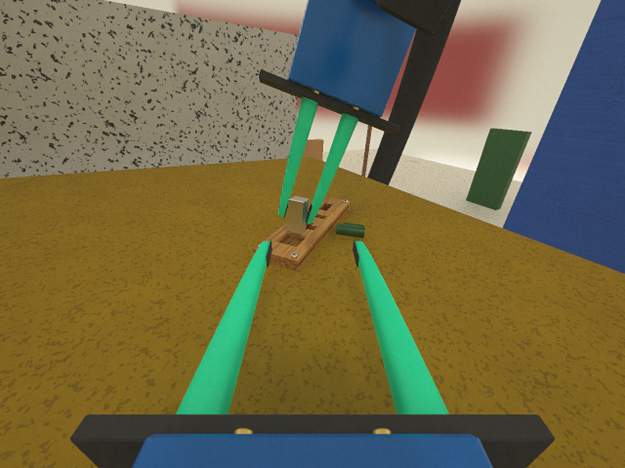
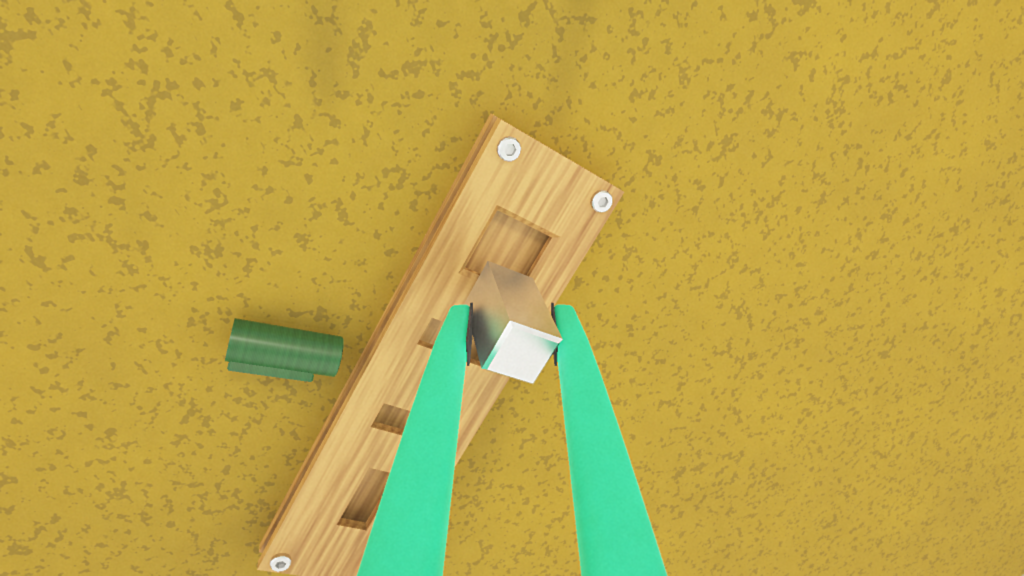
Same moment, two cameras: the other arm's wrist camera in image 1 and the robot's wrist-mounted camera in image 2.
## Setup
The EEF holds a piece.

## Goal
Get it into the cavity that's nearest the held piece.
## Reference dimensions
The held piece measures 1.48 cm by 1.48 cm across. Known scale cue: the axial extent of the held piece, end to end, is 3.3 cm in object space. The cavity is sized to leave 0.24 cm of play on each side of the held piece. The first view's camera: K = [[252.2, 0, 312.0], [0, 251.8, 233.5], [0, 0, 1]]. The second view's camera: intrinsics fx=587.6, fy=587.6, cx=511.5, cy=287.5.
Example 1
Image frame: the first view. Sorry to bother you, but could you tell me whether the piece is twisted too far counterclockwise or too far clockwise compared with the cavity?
Counterclockwise
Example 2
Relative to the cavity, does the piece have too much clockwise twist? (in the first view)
No.
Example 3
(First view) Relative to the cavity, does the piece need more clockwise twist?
Yes.
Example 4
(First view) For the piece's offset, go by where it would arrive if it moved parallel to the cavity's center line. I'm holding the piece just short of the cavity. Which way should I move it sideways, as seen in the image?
Left.
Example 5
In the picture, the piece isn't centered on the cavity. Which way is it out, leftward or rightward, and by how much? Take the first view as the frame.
Rightward, 4.2 mm
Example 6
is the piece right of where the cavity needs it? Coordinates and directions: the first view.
yes
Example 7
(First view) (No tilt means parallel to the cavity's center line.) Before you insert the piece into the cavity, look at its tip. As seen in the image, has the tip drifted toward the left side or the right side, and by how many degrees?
The left side, 4.7 degrees
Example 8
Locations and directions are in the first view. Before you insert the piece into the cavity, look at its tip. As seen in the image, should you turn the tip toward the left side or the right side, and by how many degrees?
The right side, 4.7 degrees
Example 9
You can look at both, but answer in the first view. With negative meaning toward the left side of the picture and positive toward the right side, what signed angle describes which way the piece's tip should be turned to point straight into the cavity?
+4.7°
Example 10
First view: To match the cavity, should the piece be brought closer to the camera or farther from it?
Closer
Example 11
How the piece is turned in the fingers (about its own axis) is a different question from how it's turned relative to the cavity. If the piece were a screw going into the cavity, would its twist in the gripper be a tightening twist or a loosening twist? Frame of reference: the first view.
It would be a tightening twist of 28.6 degrees.
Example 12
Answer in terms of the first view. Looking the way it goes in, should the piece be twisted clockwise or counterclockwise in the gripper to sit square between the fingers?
It should be twisted counterclockwise in the gripper.
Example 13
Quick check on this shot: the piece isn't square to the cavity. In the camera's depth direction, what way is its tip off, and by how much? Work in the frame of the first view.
Toward the camera, 4.9°
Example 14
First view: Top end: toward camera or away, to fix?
toward
